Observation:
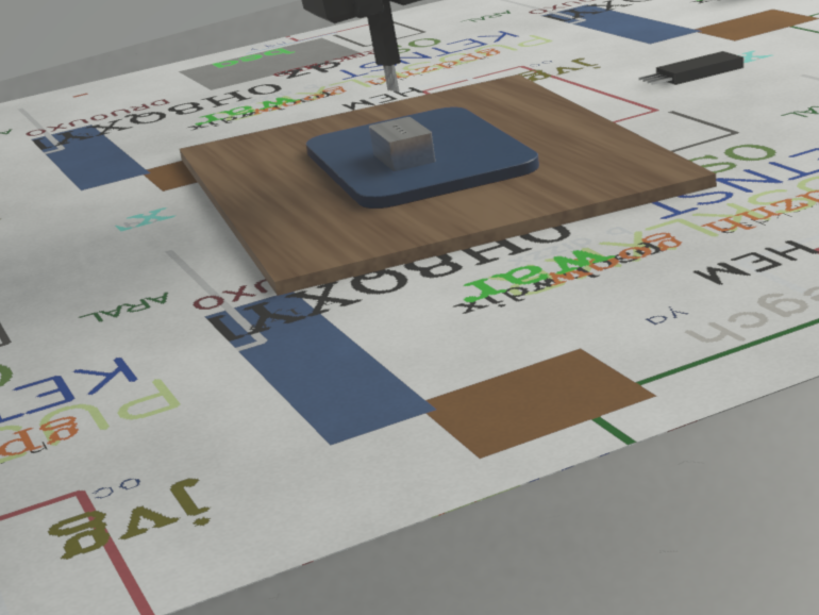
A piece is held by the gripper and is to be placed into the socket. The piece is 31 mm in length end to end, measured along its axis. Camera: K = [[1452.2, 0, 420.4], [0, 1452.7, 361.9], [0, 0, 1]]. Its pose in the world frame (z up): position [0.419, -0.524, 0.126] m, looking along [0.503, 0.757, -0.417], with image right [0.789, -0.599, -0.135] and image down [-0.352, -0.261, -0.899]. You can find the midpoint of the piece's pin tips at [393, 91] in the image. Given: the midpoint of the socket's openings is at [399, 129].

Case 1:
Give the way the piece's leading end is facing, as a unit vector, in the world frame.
[-0.05, -0.15, -0.99]

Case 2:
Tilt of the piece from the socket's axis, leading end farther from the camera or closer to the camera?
Closer

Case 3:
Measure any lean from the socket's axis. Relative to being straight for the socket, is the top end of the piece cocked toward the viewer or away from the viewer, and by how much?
Away from the viewer, 9°

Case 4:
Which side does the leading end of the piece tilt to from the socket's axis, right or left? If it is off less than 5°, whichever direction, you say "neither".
neither

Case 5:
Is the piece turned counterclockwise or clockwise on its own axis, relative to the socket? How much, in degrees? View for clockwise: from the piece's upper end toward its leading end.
1° counterclockwise

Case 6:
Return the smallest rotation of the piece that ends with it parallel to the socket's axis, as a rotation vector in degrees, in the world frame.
[9, -3, 0]
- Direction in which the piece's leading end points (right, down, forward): [0.18, 0.95, 0.27]
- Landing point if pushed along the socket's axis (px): [399, 129]
